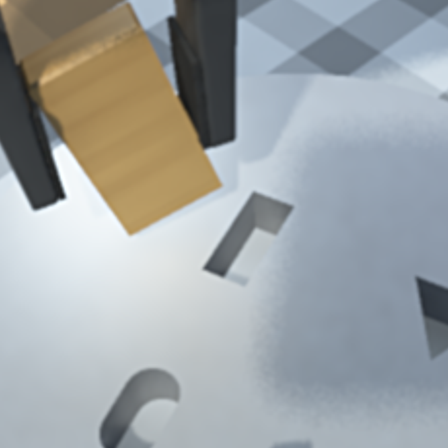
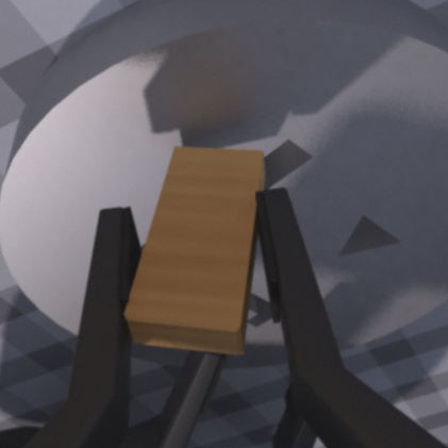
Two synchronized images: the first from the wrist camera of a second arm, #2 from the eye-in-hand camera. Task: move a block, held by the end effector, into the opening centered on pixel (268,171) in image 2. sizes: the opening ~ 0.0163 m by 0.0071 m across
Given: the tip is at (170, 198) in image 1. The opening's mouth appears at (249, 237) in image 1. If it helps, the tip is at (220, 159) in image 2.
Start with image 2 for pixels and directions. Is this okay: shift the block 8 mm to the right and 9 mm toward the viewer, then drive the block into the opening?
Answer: No. That move goes the wrong way. Swing the block's rear end 14° to the right and 3° away from the viewer, pivoting on its tip. Turn it 40° anticlockwise, as seen from its rear end. Shift the block 8 mm to the right and 9 mm away from the viewer. Then slide it straight in.
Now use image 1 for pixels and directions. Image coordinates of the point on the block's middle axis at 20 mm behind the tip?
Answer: (118, 112)
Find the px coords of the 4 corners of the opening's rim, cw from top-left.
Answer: (253, 190), (294, 206), (245, 287), (201, 269)
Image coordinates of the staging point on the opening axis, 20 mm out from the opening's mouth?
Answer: (242, 144)
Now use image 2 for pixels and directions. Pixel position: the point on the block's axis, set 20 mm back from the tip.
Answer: (200, 254)
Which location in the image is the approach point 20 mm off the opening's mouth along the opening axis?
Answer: (288, 262)
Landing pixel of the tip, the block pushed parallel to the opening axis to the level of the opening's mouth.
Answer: (218, 144)
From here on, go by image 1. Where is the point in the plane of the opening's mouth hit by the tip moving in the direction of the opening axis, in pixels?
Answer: (173, 214)
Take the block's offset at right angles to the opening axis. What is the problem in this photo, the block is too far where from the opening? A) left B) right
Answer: A
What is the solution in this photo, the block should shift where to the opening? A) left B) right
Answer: B
